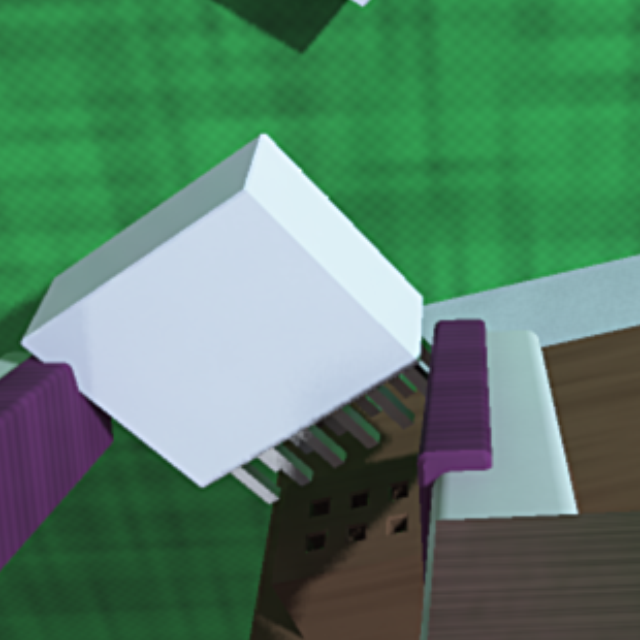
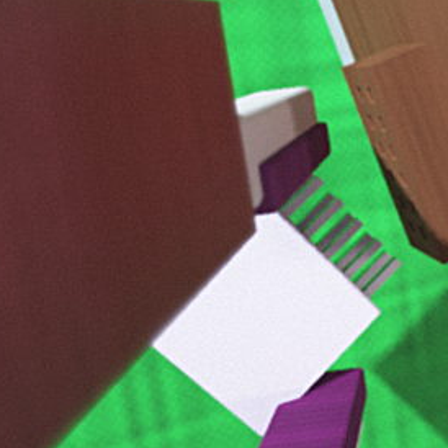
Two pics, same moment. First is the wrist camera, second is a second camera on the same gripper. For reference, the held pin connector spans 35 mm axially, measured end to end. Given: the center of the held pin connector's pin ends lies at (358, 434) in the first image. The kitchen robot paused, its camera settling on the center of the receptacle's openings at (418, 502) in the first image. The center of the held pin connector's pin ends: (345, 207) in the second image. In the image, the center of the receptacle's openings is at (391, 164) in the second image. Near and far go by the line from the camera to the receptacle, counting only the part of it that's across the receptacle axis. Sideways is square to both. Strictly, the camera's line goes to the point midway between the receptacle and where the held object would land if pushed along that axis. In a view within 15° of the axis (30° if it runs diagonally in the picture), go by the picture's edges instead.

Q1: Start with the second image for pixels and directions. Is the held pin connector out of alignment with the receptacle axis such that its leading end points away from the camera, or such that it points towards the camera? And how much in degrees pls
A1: 7° towards

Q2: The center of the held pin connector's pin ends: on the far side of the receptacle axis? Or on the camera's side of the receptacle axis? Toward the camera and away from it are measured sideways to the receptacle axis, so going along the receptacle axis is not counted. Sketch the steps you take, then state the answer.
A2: The second image: leading end at (345, 207), receptacle at (391, 164)
The first image: leading end at (358, 434), receptacle at (418, 502)
Let g be the gap along the axis, d the offset away from the second image's camera, and s the offset downward in the second image
s ≈ 3.3 mm
In the second image it looks 10.2 mm out along the axis: 0.96 g + 0.28 d = 10.2
In the first image it looks 10.1 mm out along the axis: 0.69 g + 0.72 d + 0.06 s = 10.1
Solving: g = 9.2 mm, d = 5.0 mm
Answer: Far side

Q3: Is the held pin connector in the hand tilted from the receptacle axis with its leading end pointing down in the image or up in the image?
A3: Up
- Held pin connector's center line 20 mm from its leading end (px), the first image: (242, 329)
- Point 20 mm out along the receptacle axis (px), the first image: (363, 384)
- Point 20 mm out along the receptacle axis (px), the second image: (282, 215)
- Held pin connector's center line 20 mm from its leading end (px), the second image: (259, 293)
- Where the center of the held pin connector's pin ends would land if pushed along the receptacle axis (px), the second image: (392, 185)
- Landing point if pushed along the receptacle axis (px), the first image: (383, 486)

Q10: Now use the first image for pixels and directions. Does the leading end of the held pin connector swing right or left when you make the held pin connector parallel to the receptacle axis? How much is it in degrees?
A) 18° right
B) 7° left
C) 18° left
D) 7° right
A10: C

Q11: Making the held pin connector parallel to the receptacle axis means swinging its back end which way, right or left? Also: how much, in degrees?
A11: 18° right
